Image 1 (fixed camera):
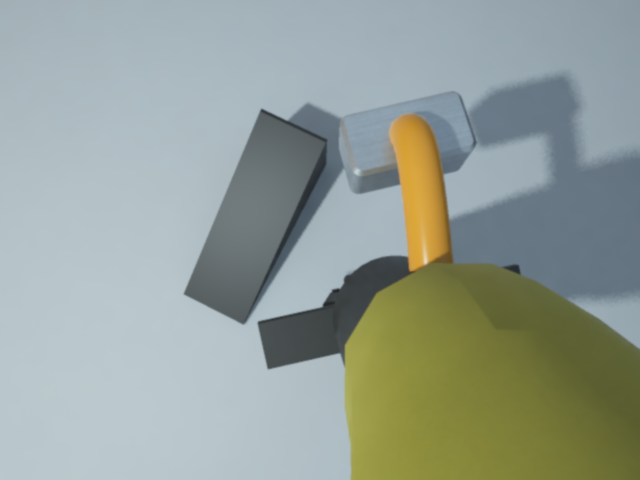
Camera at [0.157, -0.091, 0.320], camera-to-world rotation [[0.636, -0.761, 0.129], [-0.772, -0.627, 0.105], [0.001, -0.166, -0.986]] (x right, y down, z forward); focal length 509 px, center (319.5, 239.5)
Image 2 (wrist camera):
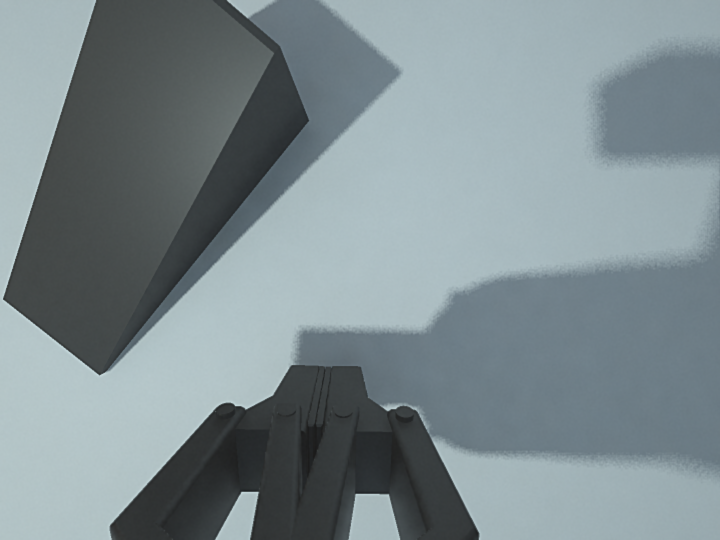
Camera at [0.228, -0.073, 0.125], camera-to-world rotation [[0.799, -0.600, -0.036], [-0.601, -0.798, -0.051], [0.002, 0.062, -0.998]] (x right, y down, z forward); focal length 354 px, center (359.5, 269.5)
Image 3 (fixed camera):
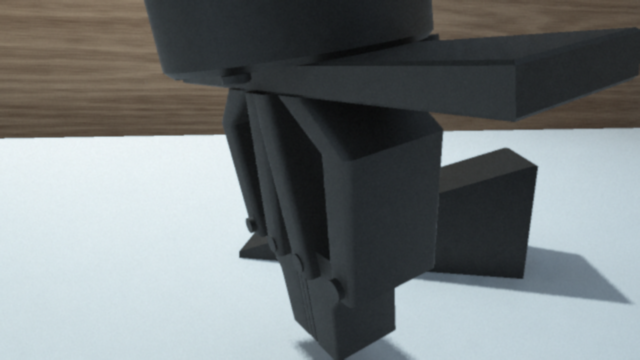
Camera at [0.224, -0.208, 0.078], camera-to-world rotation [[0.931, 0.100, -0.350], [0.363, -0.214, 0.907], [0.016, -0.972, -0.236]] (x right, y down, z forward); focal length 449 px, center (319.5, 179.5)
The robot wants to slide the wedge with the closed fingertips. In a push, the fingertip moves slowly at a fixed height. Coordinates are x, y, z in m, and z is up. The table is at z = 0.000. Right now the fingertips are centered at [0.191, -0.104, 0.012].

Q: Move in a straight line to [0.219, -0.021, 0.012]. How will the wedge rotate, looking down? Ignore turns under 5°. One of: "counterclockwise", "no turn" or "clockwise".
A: counterclockwise
